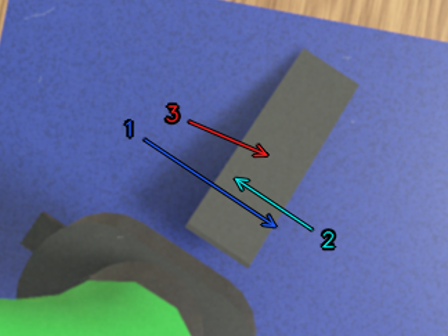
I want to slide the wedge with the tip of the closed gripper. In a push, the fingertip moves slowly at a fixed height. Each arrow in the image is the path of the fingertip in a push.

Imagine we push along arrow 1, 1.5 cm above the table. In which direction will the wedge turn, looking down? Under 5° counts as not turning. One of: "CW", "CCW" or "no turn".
CCW
